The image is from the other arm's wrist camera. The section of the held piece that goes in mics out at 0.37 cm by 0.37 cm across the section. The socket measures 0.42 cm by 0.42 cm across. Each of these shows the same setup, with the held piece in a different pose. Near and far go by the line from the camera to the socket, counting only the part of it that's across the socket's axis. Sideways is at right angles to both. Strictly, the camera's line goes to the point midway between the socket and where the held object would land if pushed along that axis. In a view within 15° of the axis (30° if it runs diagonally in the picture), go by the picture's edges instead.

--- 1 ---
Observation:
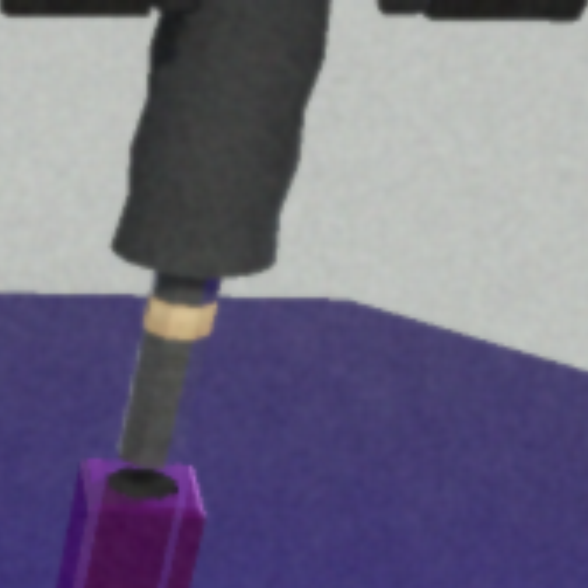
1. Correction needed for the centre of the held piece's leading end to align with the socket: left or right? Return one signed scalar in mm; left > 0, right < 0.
0.0

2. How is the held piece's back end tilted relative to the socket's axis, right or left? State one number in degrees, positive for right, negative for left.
0

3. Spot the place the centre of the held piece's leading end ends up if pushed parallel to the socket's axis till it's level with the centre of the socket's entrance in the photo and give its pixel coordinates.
(142, 484)

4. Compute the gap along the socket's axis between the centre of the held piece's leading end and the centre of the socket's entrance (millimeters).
1.9

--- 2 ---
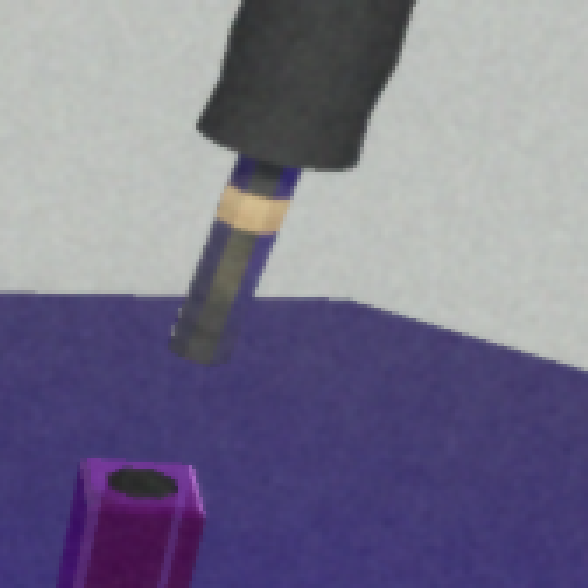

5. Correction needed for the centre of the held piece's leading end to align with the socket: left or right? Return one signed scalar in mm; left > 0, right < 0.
1.6

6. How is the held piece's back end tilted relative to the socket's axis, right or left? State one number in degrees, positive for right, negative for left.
8

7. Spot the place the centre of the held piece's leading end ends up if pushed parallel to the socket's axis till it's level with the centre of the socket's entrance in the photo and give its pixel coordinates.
(173, 466)

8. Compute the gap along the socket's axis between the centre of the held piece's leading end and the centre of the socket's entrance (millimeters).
7.7

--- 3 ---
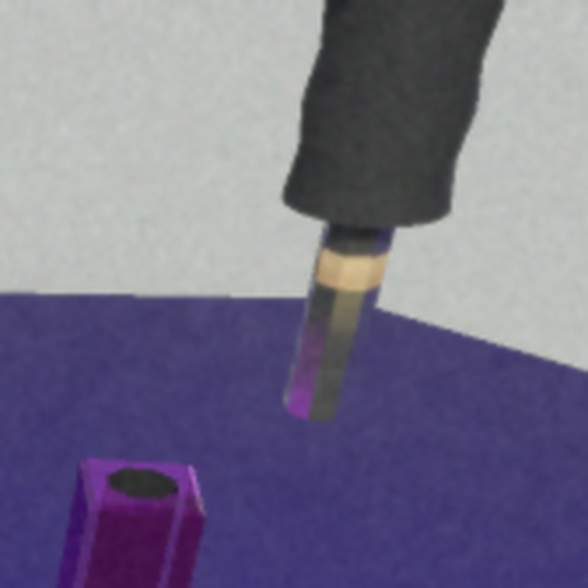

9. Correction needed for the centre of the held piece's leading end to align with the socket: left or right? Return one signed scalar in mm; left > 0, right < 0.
8.9

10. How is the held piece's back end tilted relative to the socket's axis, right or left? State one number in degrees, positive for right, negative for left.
-1

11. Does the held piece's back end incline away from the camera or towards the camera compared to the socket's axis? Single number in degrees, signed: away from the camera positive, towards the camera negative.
-1

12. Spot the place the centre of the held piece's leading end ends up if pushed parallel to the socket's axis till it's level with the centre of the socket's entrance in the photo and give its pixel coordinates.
(299, 472)

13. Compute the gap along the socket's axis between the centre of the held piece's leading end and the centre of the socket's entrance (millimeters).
4.3

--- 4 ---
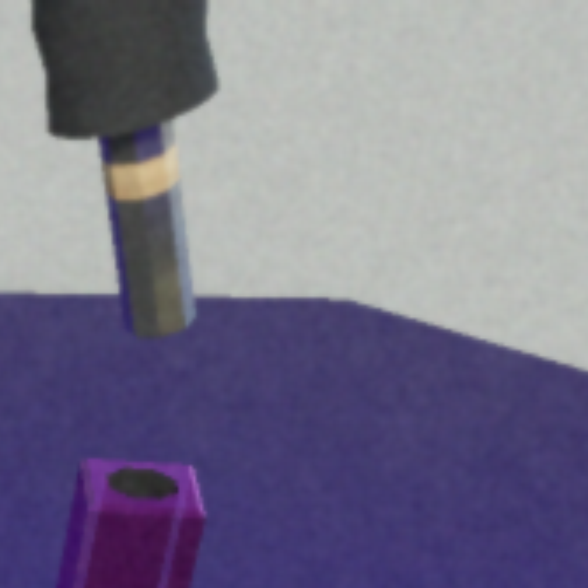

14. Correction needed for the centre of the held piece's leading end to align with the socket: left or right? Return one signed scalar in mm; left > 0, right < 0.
-0.9

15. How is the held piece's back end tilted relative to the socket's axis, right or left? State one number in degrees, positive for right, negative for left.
-17

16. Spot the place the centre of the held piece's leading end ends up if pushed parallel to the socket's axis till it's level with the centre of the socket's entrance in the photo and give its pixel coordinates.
(123, 503)

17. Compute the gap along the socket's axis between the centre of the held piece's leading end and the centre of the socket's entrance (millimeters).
11.6

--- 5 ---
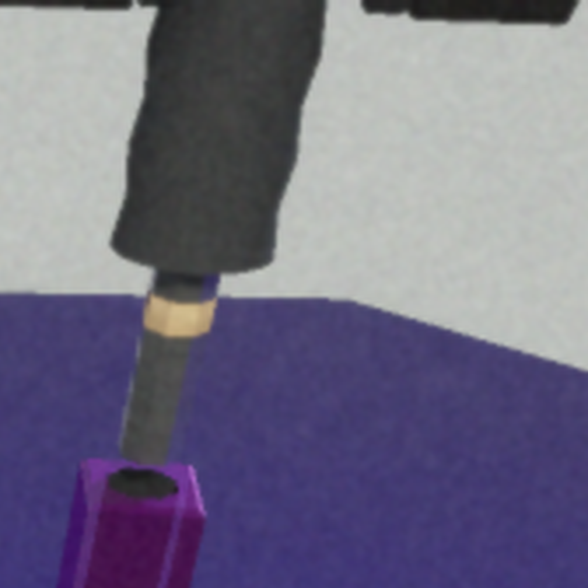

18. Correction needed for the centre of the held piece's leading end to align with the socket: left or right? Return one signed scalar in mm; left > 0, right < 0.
0.0

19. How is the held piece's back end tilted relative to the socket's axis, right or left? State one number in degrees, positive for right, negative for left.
0

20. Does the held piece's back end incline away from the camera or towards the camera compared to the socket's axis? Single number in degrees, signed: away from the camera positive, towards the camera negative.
0

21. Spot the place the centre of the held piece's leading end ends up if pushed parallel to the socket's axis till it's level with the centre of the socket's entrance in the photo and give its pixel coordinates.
(142, 483)

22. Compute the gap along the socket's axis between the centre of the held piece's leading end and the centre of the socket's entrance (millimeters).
2.0
